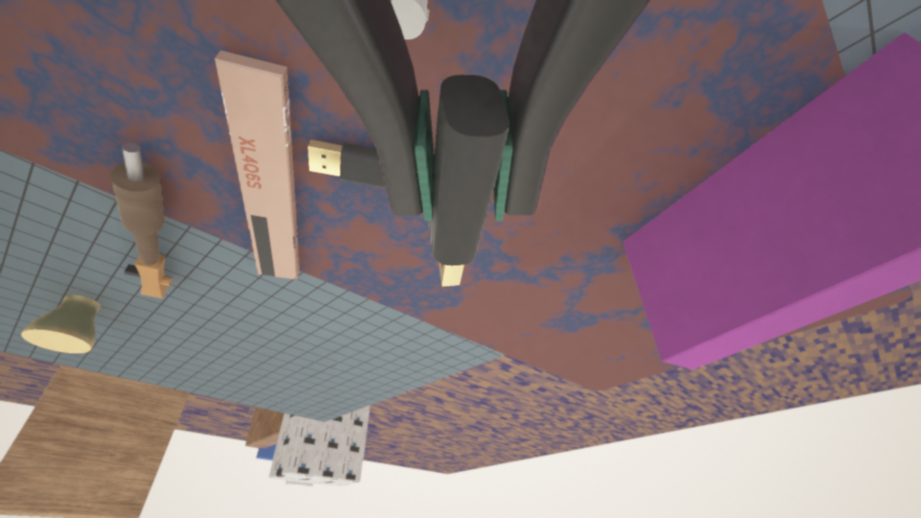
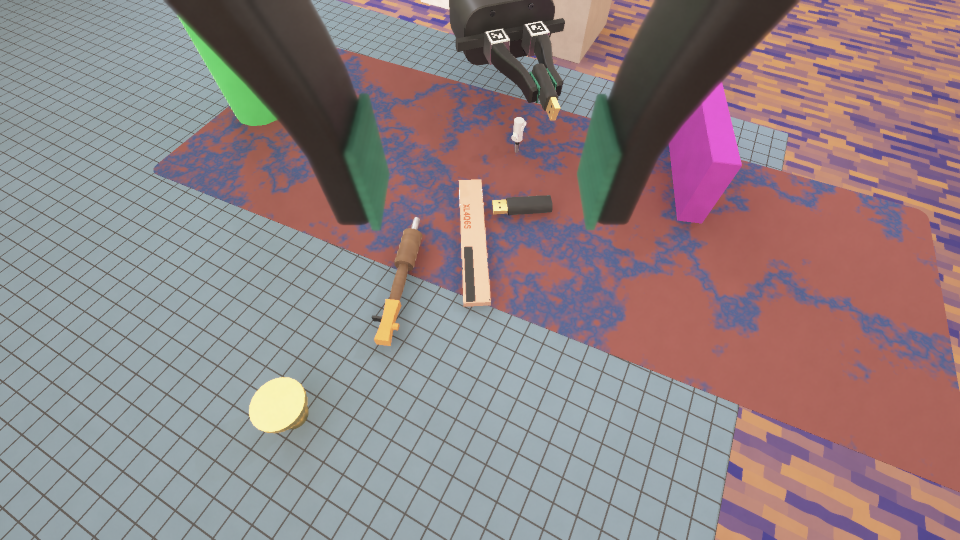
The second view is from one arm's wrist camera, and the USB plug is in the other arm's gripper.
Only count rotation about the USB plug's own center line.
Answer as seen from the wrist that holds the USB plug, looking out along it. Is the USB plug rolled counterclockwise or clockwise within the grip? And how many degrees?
9 degrees counterclockwise
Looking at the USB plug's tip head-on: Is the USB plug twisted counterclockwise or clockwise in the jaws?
clockwise
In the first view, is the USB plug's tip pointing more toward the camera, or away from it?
away
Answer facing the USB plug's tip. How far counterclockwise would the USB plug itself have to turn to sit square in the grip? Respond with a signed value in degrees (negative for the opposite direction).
9
